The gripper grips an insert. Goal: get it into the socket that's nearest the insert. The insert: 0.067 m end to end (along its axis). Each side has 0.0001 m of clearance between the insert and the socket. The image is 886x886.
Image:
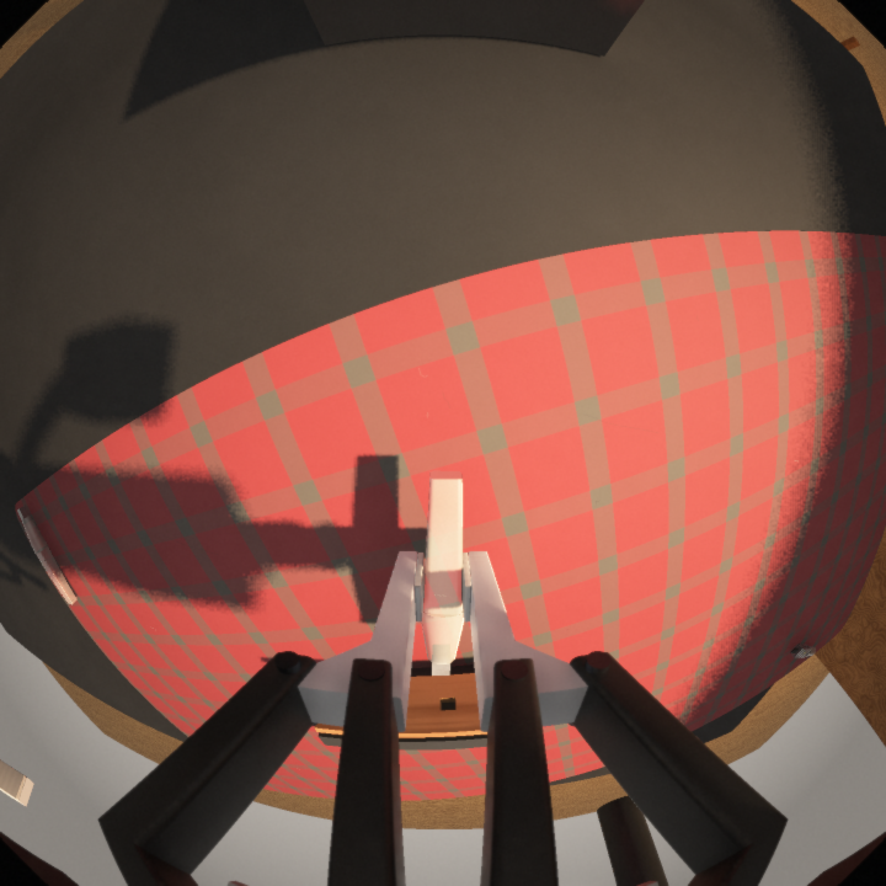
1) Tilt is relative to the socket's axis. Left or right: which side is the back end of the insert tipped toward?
Right
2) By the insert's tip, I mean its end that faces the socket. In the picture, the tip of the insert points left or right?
left
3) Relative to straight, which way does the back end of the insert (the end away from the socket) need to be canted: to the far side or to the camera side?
Camera side
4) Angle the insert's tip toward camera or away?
away
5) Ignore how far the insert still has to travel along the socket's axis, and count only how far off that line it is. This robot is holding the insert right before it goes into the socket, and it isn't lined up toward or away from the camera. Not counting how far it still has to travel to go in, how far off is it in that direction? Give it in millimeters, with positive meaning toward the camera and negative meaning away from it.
+1.6 mm
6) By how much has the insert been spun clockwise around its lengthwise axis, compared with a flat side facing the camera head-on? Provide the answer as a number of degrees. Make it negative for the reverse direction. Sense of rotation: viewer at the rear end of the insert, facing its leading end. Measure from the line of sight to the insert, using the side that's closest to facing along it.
-1
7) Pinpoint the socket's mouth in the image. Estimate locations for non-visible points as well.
(447, 703)
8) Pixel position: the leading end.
(440, 669)
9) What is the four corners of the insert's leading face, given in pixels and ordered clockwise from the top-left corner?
(432, 663), (449, 663), (449, 675), (432, 675)
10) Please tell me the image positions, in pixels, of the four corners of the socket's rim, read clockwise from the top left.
(439, 698), (455, 697), (455, 709), (439, 710)
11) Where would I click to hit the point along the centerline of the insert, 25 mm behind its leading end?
(442, 613)
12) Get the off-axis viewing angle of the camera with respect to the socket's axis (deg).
31
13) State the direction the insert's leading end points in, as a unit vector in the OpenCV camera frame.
[-0.02, 0.97, 0.24]
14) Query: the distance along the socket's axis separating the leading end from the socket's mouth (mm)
25.4
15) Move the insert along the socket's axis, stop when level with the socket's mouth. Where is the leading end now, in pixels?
(448, 707)
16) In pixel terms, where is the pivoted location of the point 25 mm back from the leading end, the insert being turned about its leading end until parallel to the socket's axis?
(431, 618)
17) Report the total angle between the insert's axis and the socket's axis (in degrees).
8
